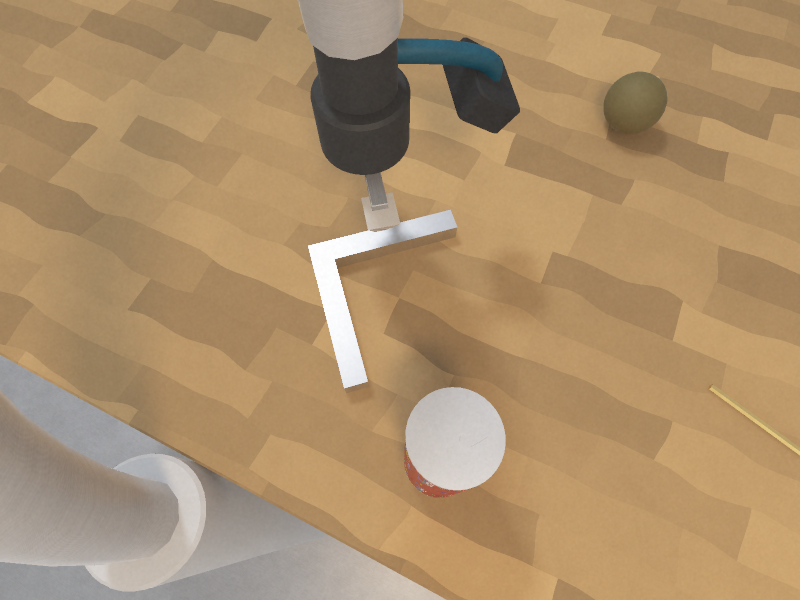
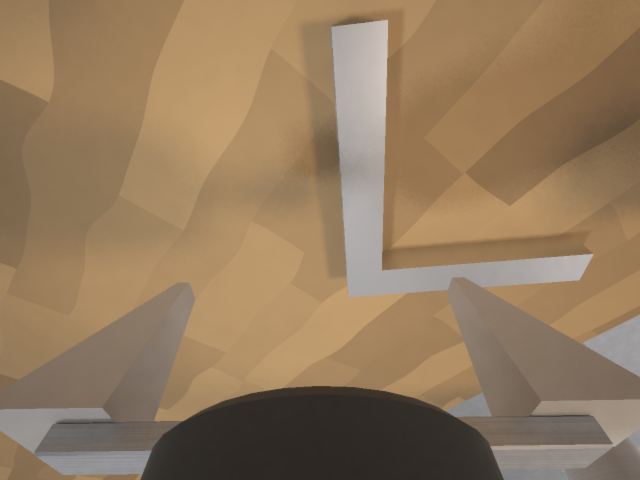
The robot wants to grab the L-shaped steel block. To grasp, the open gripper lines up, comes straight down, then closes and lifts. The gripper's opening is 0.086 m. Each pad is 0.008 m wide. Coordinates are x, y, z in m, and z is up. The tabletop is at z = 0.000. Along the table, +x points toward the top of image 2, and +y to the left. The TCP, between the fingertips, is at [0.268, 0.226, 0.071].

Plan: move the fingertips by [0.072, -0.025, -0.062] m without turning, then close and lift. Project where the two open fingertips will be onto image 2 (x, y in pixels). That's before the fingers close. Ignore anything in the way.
[271, 28] and [508, 21]

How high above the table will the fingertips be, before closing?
0.010 m

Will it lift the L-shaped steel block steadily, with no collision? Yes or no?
No
